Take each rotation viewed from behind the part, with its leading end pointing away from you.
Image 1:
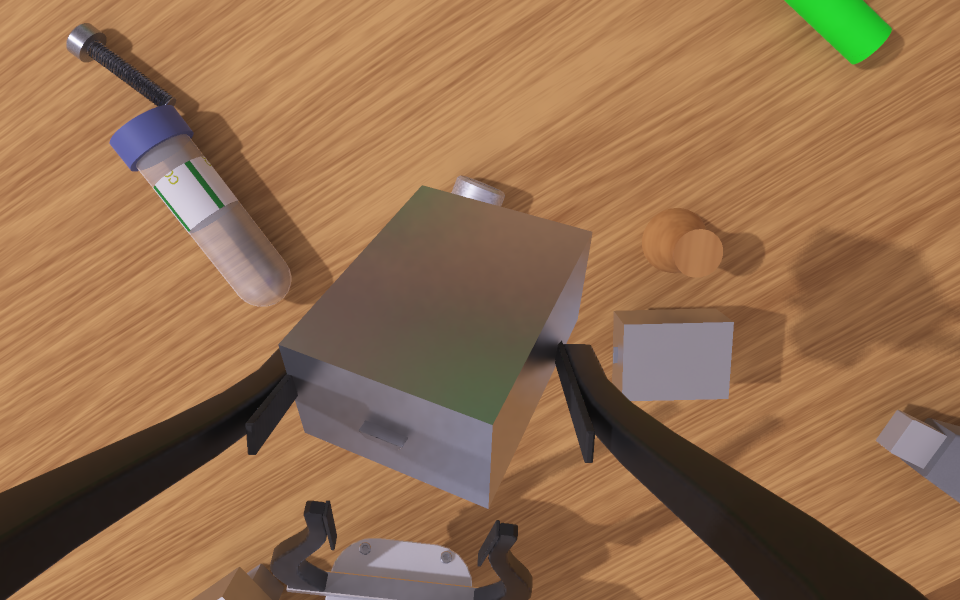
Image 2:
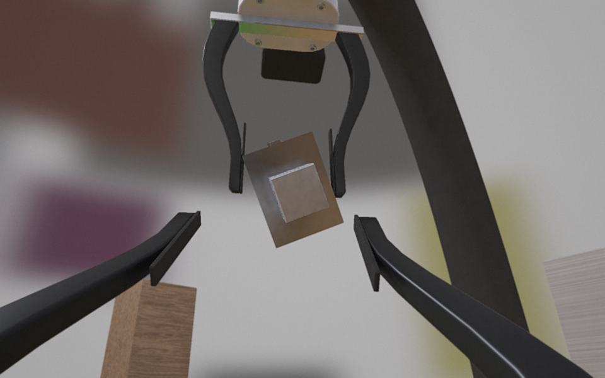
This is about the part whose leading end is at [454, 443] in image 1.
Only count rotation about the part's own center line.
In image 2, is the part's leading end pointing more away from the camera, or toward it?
Toward
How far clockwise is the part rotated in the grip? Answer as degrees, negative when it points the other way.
23
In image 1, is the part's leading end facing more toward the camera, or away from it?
Away
